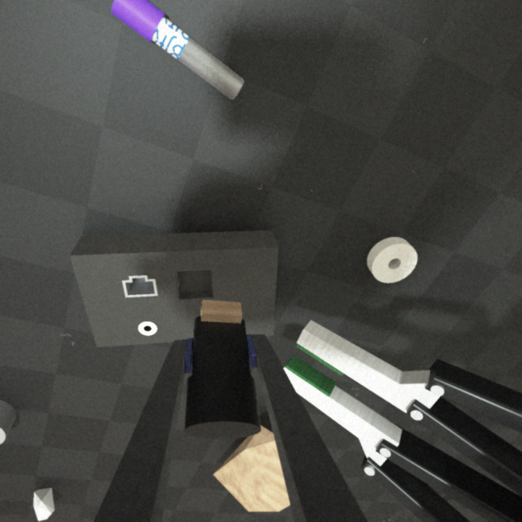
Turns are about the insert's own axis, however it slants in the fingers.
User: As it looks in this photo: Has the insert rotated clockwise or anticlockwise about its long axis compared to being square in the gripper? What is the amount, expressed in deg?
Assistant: 9° clockwise

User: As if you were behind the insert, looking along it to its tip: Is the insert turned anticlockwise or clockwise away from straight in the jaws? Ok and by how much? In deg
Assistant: 9° clockwise

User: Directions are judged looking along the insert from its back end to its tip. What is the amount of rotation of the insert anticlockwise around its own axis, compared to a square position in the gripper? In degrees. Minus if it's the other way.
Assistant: -9

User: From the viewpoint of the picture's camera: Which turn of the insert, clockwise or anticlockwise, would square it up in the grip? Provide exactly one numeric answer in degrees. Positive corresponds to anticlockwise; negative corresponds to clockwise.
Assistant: 9
